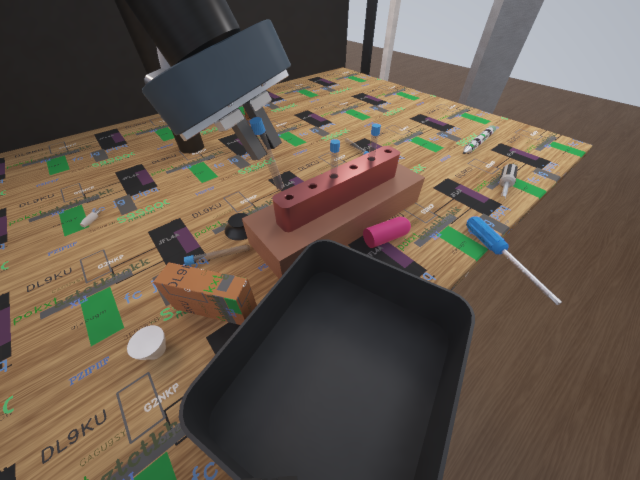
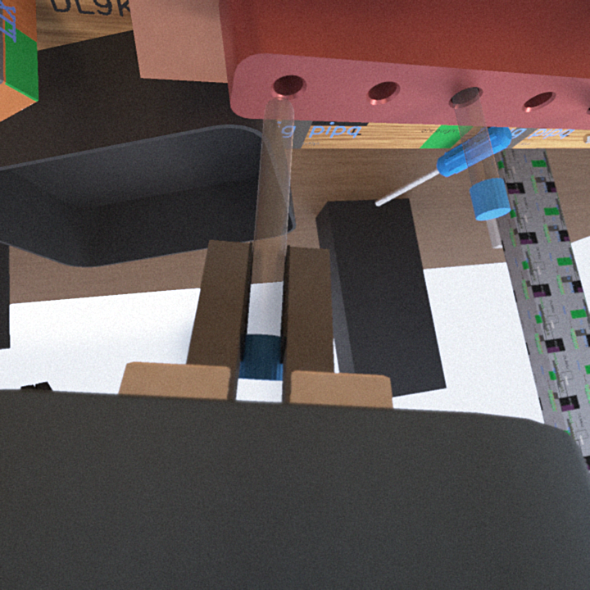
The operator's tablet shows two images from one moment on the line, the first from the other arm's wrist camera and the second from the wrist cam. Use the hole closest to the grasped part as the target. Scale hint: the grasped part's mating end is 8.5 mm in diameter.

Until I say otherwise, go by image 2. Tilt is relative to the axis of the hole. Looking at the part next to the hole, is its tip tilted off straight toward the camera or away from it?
Its tip is tilted off away from the camera.
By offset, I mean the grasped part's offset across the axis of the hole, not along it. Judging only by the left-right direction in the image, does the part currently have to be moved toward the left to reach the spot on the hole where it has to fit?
No
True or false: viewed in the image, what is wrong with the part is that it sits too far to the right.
False
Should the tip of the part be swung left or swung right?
It should be swung left.
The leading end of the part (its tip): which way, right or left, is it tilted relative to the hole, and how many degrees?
Right, 11°
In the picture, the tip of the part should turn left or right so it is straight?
left
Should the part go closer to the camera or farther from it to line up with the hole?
Farther
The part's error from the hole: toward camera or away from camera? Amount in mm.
Toward camera, 8 mm.
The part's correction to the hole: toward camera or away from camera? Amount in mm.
Away from camera, 8 mm.
